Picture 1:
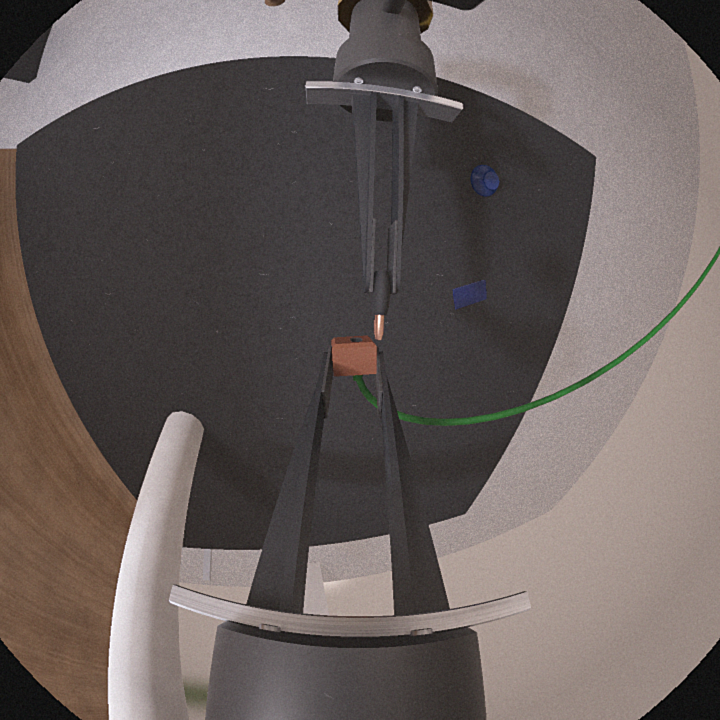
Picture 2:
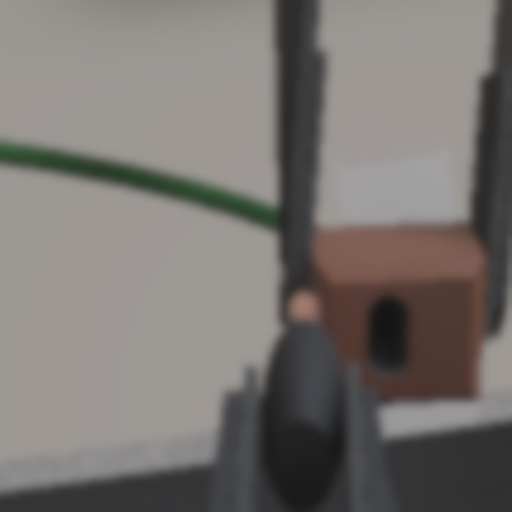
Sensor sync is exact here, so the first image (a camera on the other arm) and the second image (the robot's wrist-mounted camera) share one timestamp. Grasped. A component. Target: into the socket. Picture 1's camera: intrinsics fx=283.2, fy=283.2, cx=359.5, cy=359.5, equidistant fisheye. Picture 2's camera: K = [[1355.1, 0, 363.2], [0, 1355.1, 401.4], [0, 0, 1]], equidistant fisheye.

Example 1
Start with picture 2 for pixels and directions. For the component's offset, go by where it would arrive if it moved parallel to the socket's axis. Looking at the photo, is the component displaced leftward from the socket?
Yes

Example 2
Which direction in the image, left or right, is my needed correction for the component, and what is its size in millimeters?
Right, 10 mm

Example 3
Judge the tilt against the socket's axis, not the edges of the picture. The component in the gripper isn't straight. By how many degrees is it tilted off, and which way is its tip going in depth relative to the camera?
3.7°, tip toward the camera

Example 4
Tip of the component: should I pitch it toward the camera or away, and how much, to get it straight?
Away, 3.7°

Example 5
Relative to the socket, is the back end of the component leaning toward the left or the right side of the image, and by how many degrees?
Toward the left side, 5.7 degrees

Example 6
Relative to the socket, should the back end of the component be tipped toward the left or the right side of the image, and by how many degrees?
Toward the right side, 5.7 degrees

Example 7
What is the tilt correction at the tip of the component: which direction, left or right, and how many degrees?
Left, 5.7°

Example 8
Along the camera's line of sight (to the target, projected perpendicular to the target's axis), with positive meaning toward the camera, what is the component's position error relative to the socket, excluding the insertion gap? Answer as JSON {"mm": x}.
{"mm": 6}
